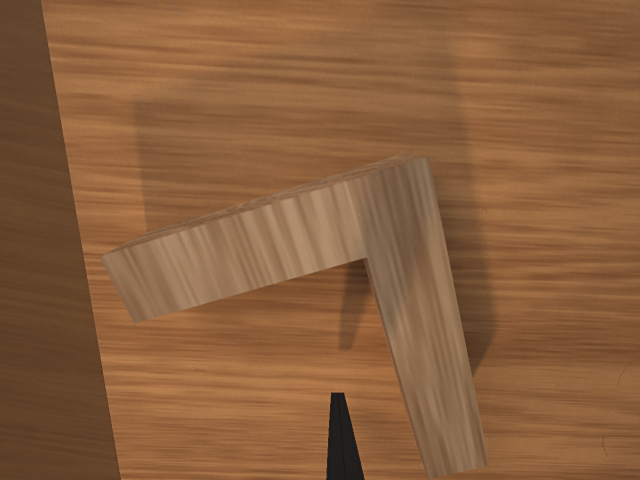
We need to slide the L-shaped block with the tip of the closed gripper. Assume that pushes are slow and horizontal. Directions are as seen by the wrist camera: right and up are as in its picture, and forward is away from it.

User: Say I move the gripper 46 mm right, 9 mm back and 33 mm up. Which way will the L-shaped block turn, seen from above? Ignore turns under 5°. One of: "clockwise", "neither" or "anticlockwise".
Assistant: anticlockwise
